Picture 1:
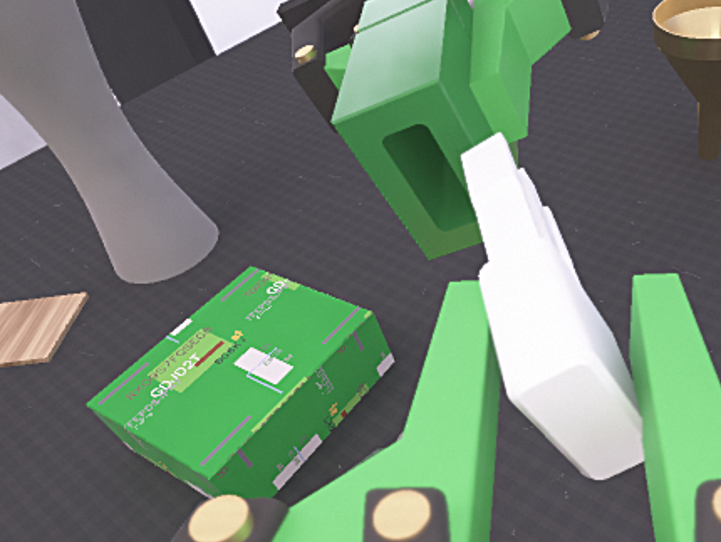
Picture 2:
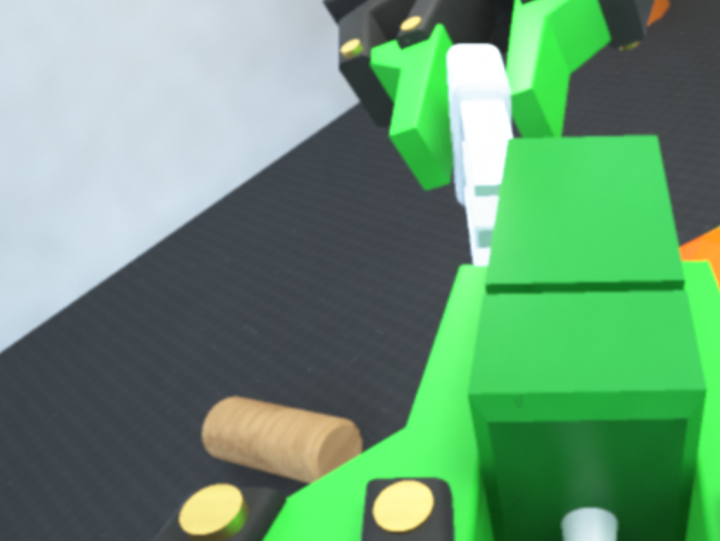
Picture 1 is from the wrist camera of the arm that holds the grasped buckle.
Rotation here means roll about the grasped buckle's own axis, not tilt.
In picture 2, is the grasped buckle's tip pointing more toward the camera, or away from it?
Toward
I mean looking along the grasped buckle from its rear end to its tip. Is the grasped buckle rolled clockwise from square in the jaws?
No
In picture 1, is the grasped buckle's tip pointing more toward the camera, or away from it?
Away
